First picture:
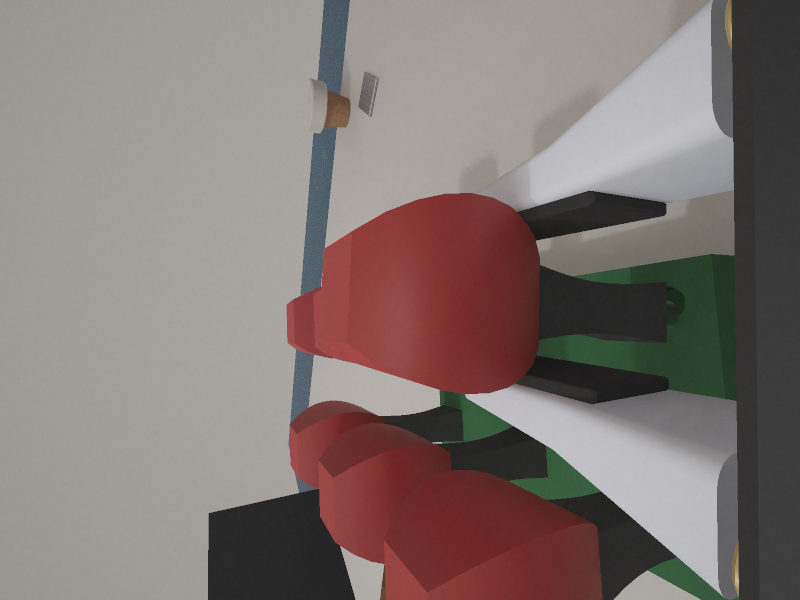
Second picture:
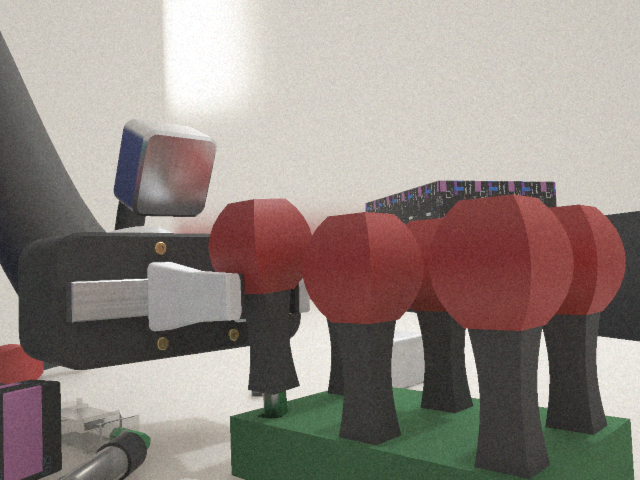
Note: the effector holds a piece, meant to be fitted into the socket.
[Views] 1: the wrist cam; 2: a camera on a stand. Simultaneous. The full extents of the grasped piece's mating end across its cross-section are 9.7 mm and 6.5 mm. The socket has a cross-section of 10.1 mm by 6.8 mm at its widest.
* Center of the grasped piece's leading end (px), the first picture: [657, 314]
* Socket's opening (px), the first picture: [660, 302]
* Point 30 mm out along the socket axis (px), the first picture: [567, 304]
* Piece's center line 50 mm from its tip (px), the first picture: [483, 301]
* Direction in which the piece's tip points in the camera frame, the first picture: [0.90, 0.06, 0.43]
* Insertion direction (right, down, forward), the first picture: [0.90, -0.01, 0.43]
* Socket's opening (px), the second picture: [269, 415]
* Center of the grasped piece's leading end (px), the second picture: [276, 412]
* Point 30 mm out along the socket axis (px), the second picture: [266, 331]
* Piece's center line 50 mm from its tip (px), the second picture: [263, 275]
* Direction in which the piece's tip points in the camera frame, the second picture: [0.09, 1.00, 0.00]
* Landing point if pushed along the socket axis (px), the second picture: [276, 413]
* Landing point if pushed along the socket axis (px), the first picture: [659, 314]
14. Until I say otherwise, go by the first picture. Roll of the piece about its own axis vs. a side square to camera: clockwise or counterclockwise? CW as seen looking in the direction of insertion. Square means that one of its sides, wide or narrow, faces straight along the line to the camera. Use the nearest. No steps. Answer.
Counterclockwise
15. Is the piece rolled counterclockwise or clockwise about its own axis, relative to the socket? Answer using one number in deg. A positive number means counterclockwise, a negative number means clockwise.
-2
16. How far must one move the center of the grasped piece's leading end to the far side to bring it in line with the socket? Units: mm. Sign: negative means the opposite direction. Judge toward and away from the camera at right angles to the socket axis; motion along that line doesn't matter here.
-0.4
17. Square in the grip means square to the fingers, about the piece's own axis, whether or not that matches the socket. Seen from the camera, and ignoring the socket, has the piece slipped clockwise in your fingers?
No
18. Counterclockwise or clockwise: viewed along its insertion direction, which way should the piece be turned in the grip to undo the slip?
It should be turned clockwise in the grip.
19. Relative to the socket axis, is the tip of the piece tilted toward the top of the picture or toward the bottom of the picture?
Down
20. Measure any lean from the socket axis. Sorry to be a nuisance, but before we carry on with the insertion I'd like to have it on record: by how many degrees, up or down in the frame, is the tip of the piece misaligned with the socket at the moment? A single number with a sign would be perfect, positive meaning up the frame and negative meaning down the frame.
-4°
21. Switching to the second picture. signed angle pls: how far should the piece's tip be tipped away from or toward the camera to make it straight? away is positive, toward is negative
-3°
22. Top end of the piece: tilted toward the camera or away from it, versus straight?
Toward
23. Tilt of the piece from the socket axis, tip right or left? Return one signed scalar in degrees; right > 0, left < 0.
3
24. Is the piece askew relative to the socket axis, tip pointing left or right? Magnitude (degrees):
Right, 3 degrees
